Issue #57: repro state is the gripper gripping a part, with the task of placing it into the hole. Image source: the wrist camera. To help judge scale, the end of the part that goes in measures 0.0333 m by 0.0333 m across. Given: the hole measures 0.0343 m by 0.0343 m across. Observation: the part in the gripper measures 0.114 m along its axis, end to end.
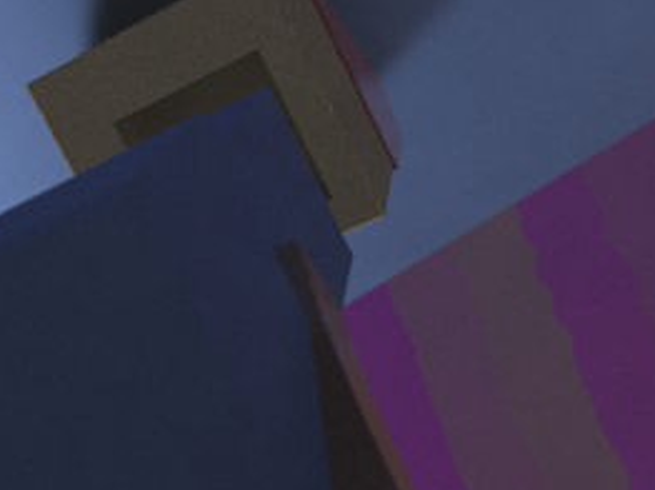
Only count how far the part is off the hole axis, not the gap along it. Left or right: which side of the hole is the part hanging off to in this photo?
right
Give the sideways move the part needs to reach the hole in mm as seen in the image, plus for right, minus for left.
-7.2 mm
